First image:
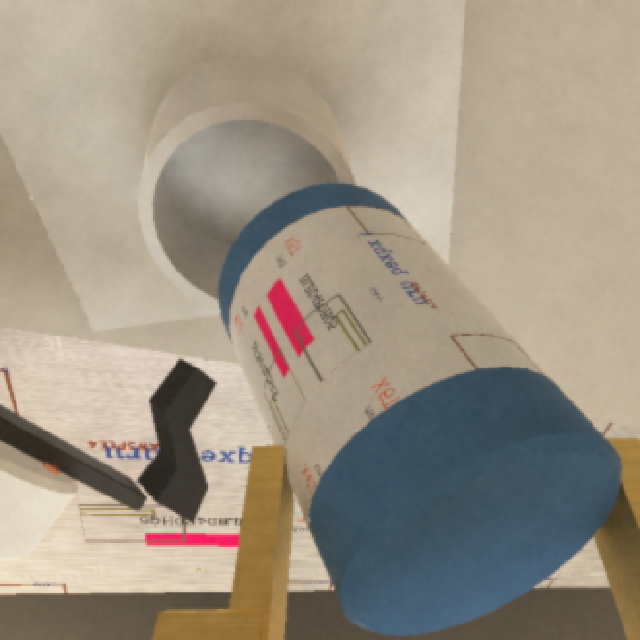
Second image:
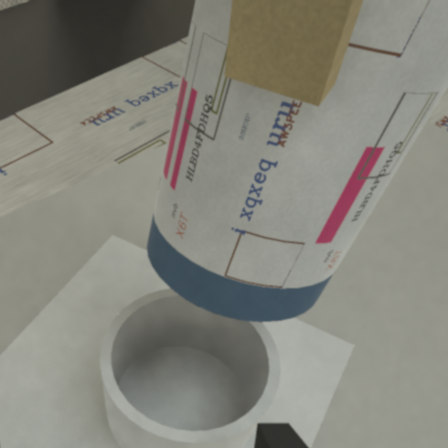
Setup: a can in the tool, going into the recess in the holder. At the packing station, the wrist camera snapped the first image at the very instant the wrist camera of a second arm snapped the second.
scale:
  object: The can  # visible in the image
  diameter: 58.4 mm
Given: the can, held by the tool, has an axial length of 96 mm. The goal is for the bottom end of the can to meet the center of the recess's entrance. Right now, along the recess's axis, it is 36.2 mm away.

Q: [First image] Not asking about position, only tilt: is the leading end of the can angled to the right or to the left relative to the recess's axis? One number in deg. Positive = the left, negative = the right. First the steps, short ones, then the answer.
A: Leading end at (319, 284)
50 mm back along its center line: (390, 397)
If it were straight, that would be at (340, 404)
The difference has a component of 51.3 px to the right
At about 4.3 px/mm, that's 51.3 / 4.3 = 11.9 mm
Its rear end leans asin(11.9 / 50) = 14° that way, so its leading end points to the left
Answer: +14

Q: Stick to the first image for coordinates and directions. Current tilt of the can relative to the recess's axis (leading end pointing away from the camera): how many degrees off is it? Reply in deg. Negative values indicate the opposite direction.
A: -1

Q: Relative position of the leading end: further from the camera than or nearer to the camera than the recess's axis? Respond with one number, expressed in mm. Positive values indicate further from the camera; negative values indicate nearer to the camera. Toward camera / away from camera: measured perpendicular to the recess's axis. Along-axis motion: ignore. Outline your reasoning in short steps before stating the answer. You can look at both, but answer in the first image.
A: The first image: leading end at (319, 284), recess at (252, 224)
The second image: leading end at (231, 265), recess at (189, 356)
Let g be the gap along the axis, d the offset away from the first image's camera, and s the offset to the right in the first image
s ≈ 17.6 mm
In the first image it looks 16.0 mm out along the axis: 0.45 g + 0.89 d - 0.08 s = 16.0
In the second image it looks 32.7 mm out along the axis: 0.53 g - 0.3 d + 0.79 s = 32.7
Solving: g = 36.2 mm, d = 1.3 mm
Answer: +1.3

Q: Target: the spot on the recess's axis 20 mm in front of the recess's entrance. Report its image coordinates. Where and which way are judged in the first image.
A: (254, 256)

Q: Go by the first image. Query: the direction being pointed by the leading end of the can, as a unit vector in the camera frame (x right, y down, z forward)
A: [-0.36, -0.71, 0.61]

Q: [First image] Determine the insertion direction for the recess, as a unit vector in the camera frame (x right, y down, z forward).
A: [-0.13, -0.75, 0.65]

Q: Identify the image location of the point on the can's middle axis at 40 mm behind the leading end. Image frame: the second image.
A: (279, 142)

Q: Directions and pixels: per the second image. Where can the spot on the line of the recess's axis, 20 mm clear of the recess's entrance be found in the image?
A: (195, 326)

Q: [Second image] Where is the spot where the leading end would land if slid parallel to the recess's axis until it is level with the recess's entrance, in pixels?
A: (214, 327)

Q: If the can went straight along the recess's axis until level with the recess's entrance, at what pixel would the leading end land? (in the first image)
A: (308, 223)

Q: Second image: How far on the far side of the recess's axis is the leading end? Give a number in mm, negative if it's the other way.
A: +16.3

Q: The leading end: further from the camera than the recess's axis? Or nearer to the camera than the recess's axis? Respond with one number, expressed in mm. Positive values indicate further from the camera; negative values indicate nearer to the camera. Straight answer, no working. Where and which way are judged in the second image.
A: +16.3
